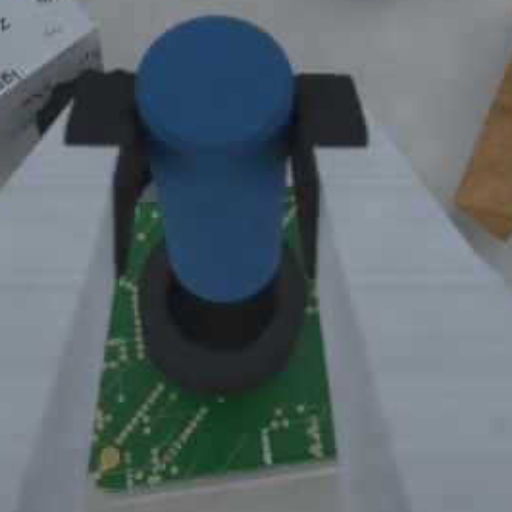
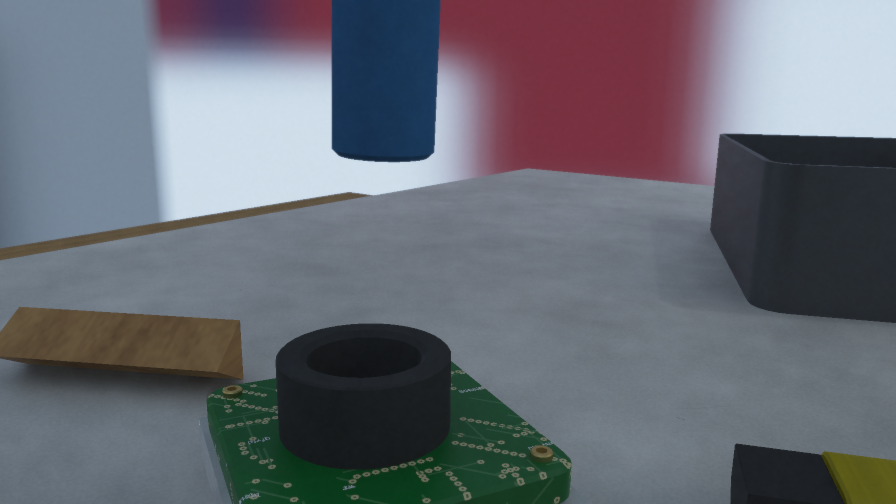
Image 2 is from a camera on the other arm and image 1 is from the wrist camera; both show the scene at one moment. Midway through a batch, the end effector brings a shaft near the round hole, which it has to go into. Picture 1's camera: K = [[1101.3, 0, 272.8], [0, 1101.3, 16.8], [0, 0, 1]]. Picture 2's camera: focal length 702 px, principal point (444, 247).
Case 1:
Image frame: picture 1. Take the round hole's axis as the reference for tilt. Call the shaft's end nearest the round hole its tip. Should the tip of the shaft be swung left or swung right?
It should be swung left.

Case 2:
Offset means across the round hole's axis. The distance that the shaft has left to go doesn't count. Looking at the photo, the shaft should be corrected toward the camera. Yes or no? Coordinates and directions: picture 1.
No

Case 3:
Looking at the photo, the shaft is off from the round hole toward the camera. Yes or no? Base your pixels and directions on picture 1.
Yes
